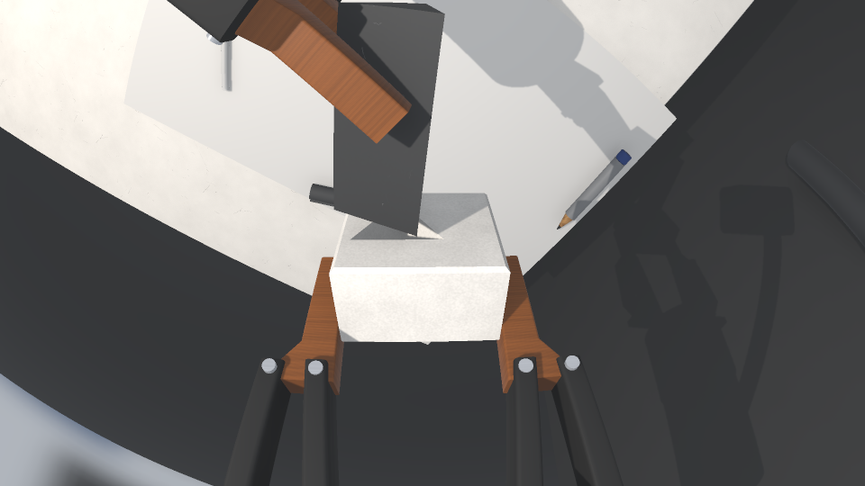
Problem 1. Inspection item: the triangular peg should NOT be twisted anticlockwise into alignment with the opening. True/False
False

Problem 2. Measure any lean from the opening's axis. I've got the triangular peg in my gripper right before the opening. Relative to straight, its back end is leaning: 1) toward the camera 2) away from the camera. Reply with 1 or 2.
1

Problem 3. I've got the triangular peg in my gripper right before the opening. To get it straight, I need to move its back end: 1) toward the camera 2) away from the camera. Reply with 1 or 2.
2

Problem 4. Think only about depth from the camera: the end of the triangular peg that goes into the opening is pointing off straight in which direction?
Away from the camera

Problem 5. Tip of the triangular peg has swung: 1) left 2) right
1

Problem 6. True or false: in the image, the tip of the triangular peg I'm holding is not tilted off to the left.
False

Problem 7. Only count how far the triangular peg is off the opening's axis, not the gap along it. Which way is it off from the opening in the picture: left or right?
Left
